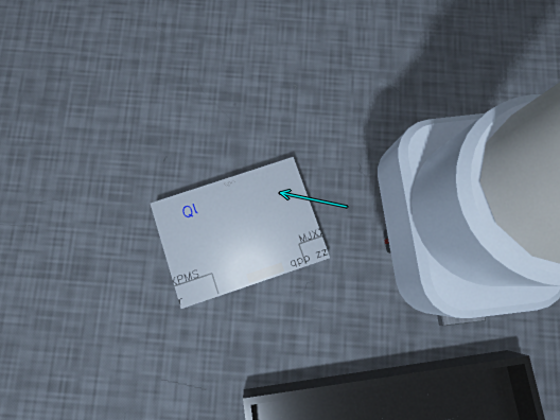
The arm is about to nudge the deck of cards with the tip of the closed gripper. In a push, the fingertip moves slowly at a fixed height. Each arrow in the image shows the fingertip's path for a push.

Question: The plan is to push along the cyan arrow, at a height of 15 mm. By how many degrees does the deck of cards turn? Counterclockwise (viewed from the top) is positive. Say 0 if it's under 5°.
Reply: 11
